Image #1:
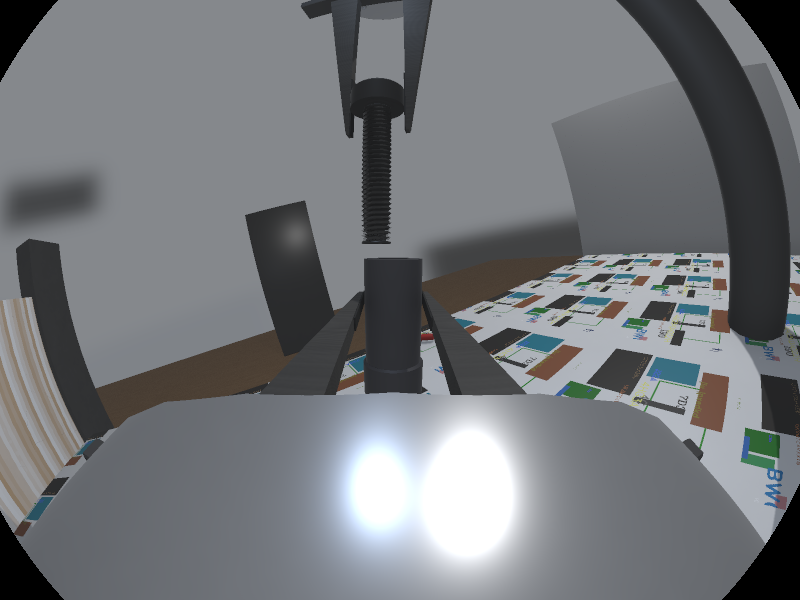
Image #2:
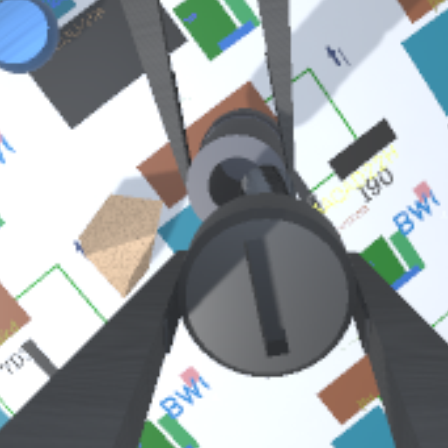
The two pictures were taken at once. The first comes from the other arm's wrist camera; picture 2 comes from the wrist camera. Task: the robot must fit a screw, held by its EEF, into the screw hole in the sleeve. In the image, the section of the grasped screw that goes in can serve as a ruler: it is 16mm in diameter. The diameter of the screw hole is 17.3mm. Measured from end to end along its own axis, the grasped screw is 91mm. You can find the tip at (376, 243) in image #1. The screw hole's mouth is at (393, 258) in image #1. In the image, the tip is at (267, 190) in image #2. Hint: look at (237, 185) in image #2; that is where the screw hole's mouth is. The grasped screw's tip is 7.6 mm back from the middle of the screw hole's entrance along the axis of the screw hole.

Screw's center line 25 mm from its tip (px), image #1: (376, 197)
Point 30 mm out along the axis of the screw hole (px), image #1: (393, 201)
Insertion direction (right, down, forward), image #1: [0.00, 0.99, 0.17]
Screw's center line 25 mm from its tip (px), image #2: (267, 210)
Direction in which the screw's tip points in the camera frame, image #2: [0.00, -0.26, 0.96]
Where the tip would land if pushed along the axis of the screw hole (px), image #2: (267, 185)
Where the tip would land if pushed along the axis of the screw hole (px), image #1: (376, 258)
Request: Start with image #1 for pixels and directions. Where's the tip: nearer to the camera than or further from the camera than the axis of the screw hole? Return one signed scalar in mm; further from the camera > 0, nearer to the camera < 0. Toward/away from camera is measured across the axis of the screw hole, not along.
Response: +1.9
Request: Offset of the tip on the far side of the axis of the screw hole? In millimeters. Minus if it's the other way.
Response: +1.9
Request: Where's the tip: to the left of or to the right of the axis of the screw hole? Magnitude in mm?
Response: 8.7 mm left
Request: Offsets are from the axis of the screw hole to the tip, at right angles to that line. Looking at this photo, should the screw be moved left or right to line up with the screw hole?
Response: It should be moved right.
